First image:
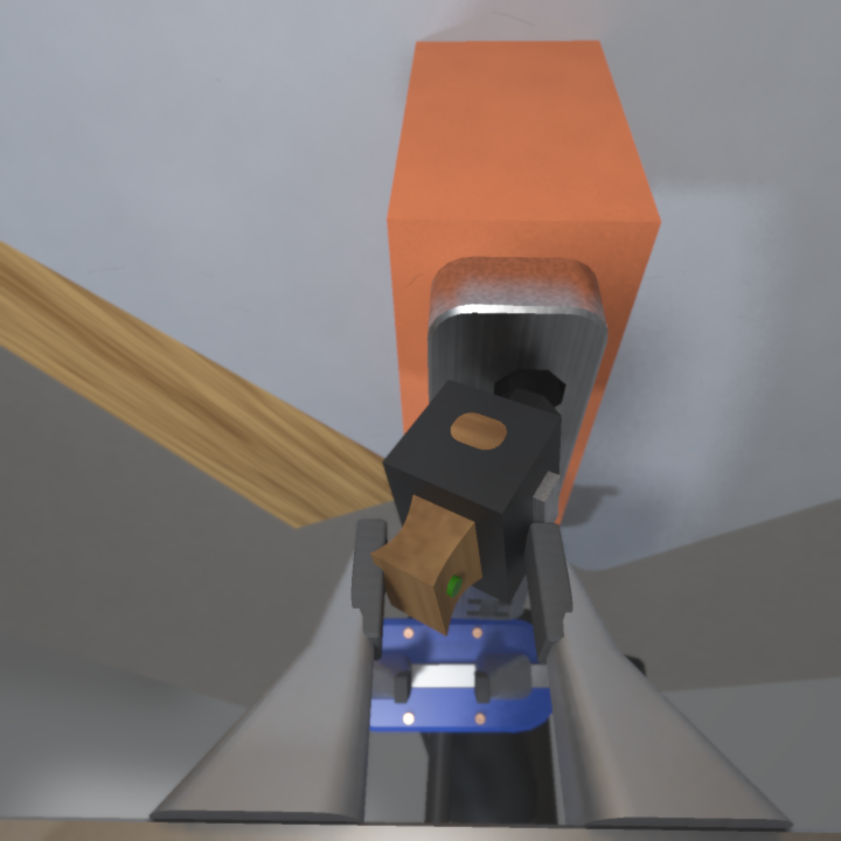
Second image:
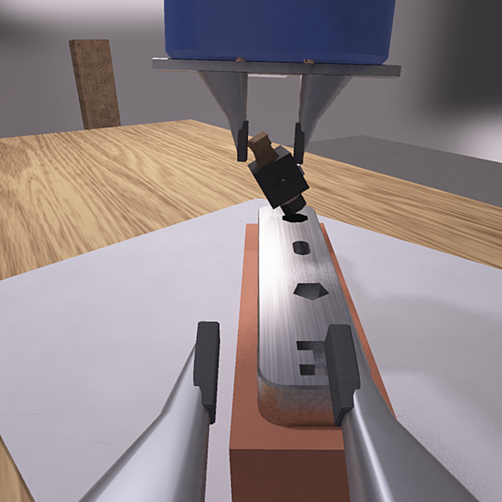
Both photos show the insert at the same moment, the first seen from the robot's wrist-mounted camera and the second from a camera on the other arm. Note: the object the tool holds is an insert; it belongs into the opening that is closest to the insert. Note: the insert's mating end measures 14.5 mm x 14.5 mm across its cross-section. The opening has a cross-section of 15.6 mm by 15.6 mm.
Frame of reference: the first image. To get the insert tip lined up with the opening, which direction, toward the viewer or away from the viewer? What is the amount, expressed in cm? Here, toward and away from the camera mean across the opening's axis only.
0.01 cm toward
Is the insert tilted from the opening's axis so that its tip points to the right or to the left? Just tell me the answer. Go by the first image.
Right
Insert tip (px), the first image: (530, 414)
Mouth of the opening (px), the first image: (528, 393)
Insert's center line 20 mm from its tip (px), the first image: (486, 480)
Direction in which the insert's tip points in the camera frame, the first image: [0.54, -0.67, 0.51]
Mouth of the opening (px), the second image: (294, 217)
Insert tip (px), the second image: (295, 208)
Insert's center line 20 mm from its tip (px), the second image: (279, 180)
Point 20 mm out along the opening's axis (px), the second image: (295, 186)
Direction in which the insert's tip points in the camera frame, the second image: [0.50, 0.79, 0.35]
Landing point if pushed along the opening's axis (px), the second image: (295, 217)
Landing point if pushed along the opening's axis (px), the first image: (529, 393)
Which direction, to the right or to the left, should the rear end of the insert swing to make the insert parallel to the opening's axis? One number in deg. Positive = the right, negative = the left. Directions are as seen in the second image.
29
